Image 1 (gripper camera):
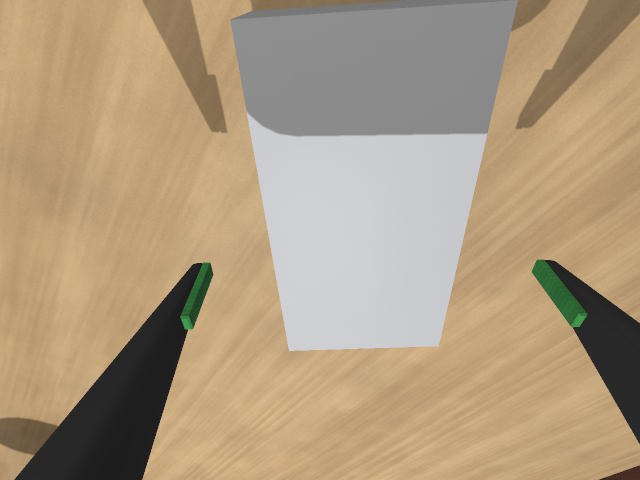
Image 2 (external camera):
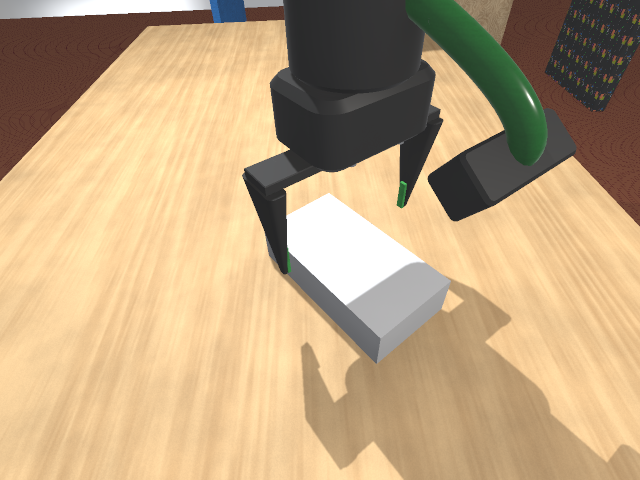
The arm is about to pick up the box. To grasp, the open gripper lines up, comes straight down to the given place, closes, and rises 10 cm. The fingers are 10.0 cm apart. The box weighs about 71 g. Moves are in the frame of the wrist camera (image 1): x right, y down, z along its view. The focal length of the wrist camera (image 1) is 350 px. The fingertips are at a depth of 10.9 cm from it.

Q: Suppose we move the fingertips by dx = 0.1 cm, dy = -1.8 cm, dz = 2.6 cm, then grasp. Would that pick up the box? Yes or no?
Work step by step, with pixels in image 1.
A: Open fingertips: [234, 217] and [494, 214]
Their height above the table: 1.7 cm
Way in: clear.
The fingers overlap it by 1.6 cm from their tips.
Width at the pads: 6.7 cm
Once gripped, the pads press on it head-on.
Weight: about 71 g
Center of mass: [361, 208], 0.3 cm horizontally from the middle of where it's gripped
The pads can hold that.
Answer: Yes

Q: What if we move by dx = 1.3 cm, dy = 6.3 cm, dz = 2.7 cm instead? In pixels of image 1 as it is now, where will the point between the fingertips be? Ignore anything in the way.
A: [394, 422]

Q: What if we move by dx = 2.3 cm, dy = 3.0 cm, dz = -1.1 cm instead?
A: [459, 375]
